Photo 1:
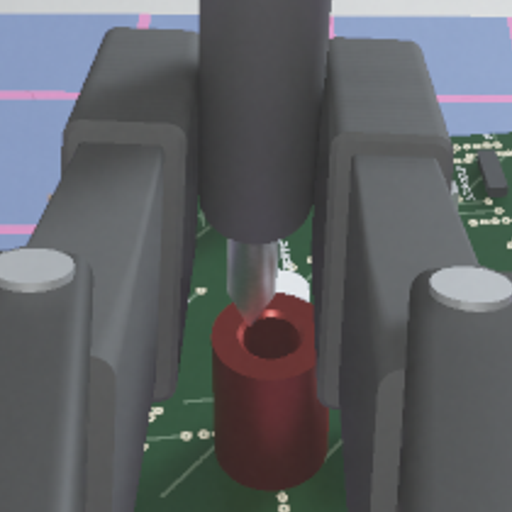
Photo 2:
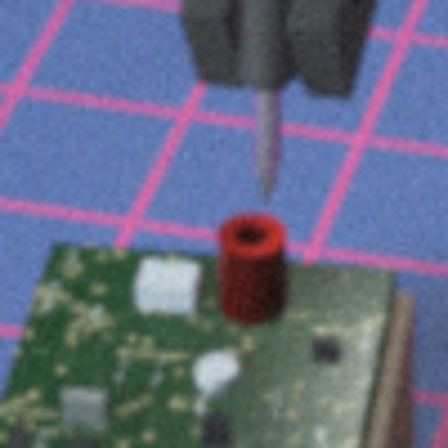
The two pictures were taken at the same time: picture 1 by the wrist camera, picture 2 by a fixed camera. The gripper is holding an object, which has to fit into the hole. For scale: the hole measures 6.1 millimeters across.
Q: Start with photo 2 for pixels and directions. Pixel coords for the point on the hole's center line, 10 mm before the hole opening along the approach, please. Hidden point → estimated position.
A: [249, 189]
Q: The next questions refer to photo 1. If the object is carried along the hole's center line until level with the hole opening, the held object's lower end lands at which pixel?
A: [250, 356]
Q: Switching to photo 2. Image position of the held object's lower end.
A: [266, 203]
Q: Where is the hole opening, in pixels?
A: [251, 233]
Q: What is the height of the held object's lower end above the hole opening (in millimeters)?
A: 4.8
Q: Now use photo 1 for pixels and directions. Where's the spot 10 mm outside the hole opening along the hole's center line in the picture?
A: [270, 262]
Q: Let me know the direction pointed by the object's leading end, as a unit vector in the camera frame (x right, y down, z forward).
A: [-0.04, 0.71, 0.70]
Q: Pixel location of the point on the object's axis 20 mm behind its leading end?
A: [254, 216]
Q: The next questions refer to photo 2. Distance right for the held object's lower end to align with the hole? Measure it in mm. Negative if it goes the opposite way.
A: -3.0
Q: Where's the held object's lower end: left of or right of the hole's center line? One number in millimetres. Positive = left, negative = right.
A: -3.0
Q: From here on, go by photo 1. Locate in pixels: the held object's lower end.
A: [249, 322]
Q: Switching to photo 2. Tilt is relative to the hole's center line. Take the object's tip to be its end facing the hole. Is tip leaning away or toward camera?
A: toward
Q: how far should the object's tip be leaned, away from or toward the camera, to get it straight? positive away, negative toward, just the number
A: +17°
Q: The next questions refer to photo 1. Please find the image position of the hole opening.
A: [270, 334]
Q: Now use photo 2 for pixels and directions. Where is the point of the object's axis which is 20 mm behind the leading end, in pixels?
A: [268, 96]
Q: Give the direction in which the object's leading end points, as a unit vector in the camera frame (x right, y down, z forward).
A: [-0.02, 0.95, 0.30]
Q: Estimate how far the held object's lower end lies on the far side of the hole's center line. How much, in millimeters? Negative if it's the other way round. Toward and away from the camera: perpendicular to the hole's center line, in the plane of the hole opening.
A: 2.4
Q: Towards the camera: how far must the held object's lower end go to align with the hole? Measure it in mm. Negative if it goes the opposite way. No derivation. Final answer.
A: 2.4
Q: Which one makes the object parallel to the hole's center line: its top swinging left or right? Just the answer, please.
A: Left
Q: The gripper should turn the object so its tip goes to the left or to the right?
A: So the tip goes to the right.
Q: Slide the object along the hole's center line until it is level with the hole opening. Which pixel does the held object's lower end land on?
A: [267, 224]
